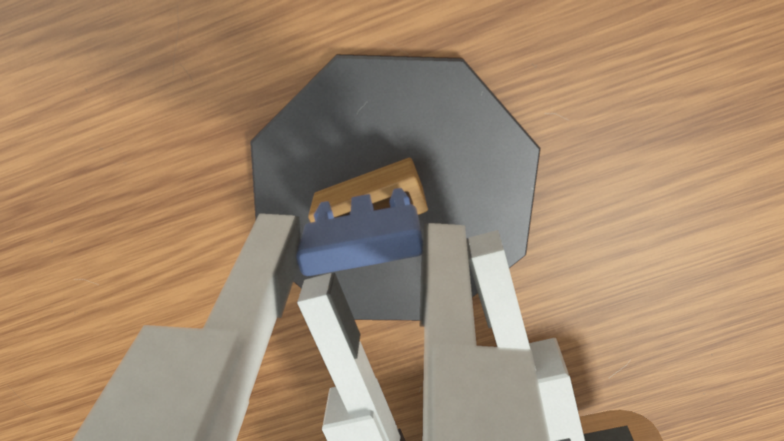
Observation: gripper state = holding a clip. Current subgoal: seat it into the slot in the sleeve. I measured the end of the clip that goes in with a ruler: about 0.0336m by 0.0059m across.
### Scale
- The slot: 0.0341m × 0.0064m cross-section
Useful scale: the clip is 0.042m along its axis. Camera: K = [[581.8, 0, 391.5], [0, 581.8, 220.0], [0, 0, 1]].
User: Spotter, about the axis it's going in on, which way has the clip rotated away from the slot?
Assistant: Clockwise
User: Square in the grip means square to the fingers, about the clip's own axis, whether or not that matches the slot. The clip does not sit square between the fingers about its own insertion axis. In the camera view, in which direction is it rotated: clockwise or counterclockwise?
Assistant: Counterclockwise
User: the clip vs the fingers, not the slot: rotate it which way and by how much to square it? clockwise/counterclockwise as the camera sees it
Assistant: clockwise, 13°
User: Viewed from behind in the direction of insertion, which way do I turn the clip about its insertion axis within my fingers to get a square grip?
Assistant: Clockwise
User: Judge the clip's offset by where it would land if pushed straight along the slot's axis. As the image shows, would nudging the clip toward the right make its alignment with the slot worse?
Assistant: No
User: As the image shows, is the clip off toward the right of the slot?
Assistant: No
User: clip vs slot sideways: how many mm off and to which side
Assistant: 2 mm, left
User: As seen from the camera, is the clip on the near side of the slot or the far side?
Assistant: near
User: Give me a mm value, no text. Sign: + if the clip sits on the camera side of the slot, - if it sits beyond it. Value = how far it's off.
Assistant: 5
